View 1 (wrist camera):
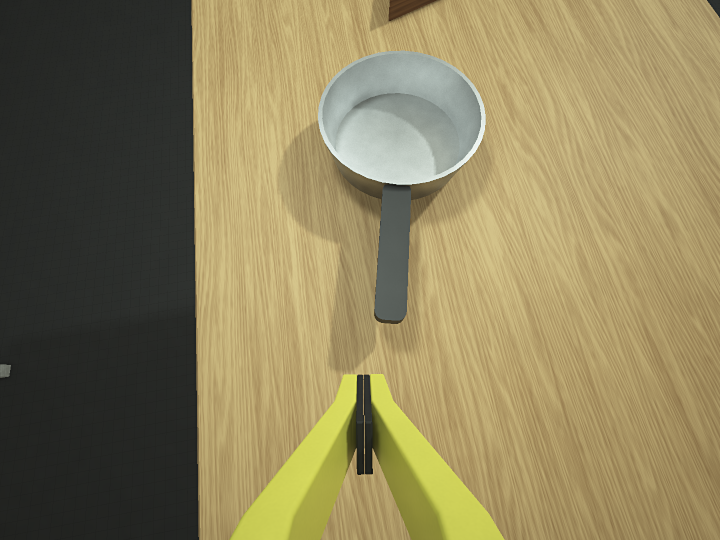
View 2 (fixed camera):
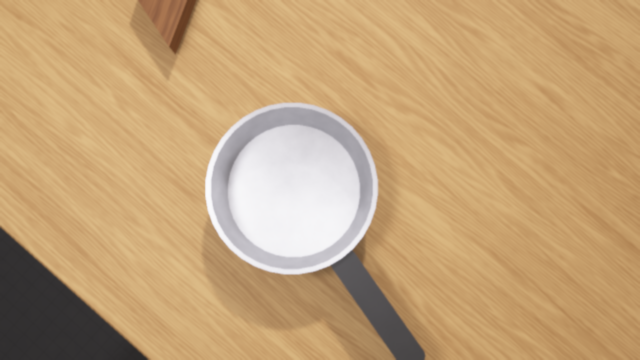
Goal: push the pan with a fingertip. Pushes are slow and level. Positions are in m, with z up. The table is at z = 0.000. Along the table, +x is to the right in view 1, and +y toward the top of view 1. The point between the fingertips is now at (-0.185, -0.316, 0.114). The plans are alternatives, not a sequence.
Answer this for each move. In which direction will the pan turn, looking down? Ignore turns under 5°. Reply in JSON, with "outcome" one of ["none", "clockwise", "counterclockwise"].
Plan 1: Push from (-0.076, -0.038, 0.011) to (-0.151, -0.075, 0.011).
{"outcome": "counterclockwise"}
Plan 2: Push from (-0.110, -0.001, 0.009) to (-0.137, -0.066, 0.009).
{"outcome": "none"}
